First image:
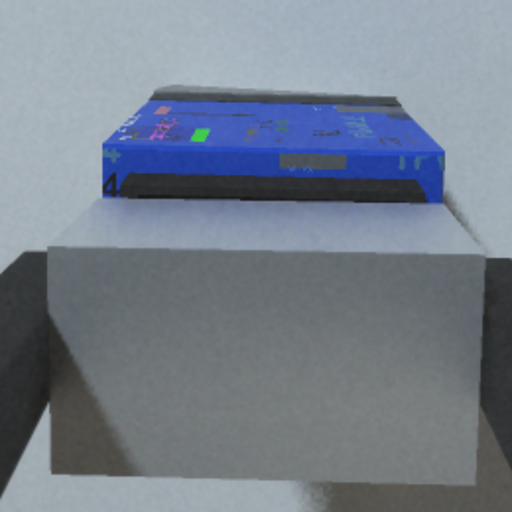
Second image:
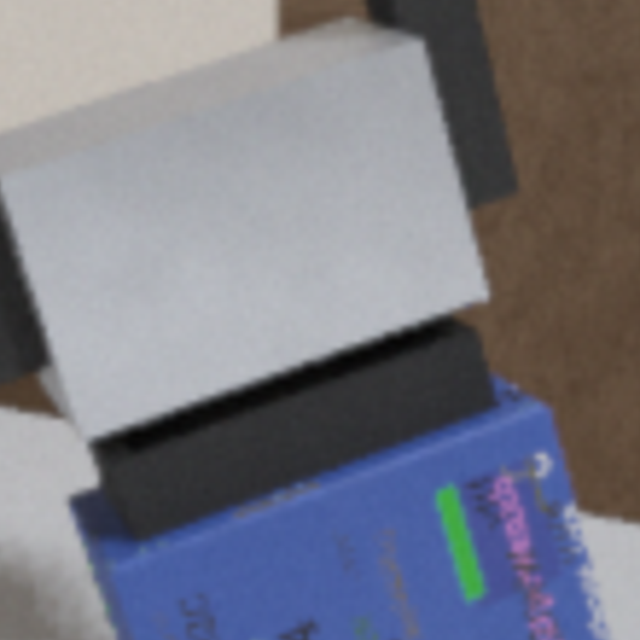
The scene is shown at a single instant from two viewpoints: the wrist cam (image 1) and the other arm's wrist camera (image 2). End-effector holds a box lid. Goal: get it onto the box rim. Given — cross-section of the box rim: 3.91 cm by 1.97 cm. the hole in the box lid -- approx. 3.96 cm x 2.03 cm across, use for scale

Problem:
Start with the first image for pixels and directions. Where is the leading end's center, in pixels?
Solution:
(268, 293)
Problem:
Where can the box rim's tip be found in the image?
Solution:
(270, 263)
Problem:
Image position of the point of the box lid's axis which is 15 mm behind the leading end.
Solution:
(266, 329)
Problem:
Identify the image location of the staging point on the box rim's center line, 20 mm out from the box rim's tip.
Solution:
(269, 313)
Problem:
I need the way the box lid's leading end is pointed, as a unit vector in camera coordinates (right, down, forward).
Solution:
[0.03, -0.14, 0.99]
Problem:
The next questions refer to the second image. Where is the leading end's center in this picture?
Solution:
(258, 342)
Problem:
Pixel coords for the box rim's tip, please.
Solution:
(273, 376)
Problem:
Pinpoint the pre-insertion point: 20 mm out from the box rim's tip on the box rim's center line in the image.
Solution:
(215, 192)
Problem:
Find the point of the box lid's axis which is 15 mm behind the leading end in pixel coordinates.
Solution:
(218, 207)
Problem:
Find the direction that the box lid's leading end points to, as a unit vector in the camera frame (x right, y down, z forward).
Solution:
[0.26, 0.90, 0.35]
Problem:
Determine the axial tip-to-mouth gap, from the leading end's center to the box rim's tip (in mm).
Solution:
3.0
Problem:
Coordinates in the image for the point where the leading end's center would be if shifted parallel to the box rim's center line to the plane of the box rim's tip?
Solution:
(266, 369)
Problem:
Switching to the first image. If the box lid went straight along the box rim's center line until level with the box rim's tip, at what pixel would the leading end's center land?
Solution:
(269, 286)
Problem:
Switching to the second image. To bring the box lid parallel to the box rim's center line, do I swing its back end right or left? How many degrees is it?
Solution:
1.0° left
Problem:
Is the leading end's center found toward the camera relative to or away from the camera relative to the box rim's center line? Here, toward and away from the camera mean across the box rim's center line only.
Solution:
away
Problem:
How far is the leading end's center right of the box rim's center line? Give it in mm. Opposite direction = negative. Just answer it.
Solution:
-0.4
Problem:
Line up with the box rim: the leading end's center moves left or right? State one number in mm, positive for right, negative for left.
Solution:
0.4
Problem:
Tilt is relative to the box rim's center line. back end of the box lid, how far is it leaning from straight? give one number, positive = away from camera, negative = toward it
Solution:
-1.8°
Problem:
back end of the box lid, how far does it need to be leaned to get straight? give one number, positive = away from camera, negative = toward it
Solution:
+1.8°
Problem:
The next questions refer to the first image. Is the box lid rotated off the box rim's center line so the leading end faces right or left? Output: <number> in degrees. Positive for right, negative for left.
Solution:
0.7
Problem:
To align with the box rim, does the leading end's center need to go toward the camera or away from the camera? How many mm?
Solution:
3.0 mm toward
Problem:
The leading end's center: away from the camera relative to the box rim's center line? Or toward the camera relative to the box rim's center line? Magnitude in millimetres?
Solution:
3.0 mm away
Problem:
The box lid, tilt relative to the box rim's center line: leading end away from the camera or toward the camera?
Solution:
away
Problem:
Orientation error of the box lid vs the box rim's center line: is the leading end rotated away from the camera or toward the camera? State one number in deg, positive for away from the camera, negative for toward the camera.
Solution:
2.0
